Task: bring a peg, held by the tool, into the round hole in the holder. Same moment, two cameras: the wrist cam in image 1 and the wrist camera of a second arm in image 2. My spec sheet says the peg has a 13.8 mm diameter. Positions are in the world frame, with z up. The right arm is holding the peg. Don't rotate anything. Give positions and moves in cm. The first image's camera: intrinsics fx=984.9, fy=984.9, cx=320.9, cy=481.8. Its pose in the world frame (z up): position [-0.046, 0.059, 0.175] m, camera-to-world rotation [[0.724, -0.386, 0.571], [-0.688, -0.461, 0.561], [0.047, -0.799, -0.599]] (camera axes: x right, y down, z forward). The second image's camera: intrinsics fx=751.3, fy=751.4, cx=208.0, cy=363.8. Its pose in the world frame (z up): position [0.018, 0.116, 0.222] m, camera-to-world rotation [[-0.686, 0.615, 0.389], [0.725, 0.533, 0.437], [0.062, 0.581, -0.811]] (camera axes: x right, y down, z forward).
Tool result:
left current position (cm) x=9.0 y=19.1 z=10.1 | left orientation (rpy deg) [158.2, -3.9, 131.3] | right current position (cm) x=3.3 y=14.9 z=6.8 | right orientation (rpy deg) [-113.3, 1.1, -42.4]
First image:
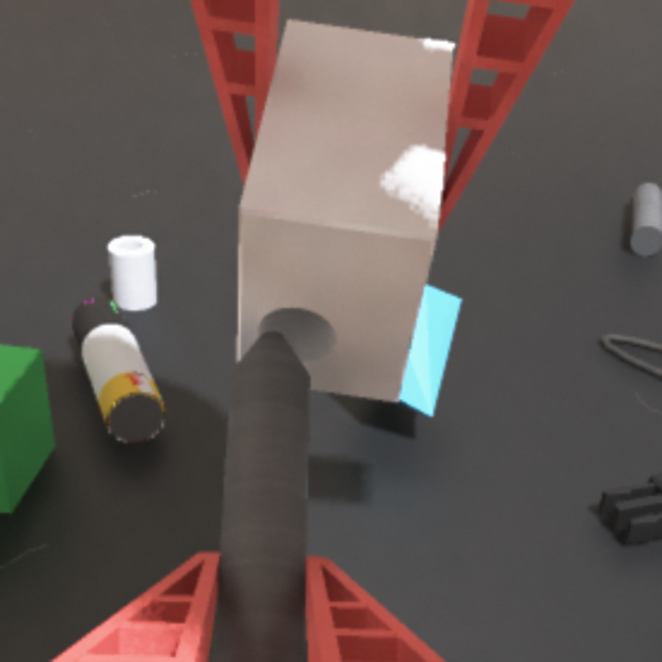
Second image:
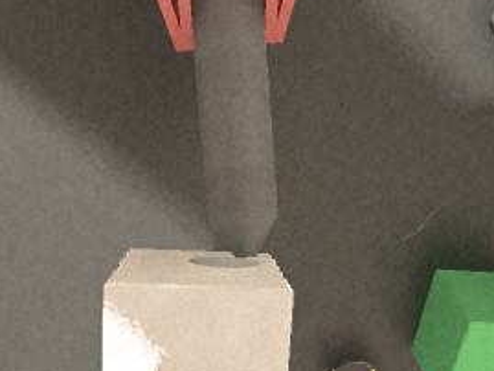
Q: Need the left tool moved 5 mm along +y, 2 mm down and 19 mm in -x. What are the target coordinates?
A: x=7.1 y=19.6 z=9.9
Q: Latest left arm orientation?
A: [158.2, -3.9, 131.3]
